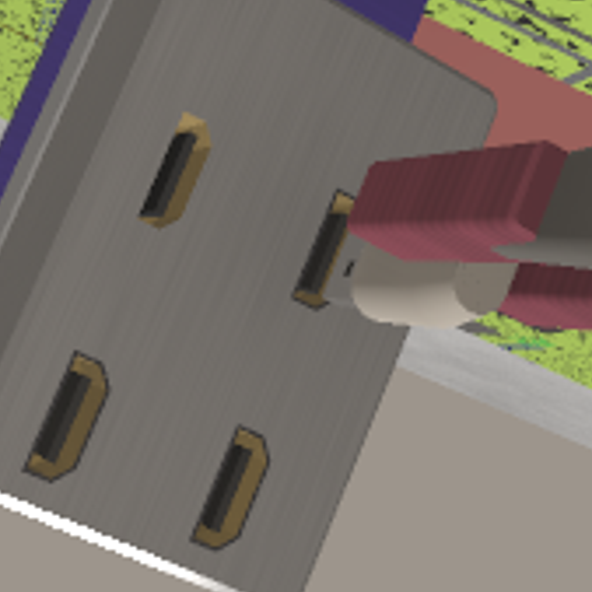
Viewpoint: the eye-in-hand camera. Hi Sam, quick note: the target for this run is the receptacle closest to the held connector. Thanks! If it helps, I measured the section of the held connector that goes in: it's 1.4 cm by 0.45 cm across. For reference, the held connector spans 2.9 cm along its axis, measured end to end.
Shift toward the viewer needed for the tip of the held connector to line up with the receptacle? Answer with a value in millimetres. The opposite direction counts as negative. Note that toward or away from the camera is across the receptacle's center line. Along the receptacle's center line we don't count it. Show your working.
Tip at [356, 253], receptacle at [333, 252]
Gap along the axis ≈ 6.3 mm
Pushed straight in, it lands at [333, 253]
Its miss has a component of 0.5 px toward the viewer
Scale that way ≈ 6.96 px/mm
Offset = 0.5 / 6.96 = 0.1 mm
=> -0.1

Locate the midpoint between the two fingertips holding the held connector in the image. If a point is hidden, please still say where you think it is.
[453, 245]

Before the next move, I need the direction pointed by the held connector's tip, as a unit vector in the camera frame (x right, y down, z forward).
[-0.31, 0.00, 0.95]

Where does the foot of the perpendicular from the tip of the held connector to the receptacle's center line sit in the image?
[357, 253]

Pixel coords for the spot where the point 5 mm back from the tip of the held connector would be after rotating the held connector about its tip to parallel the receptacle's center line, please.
[376, 253]

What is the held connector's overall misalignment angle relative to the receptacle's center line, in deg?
0°
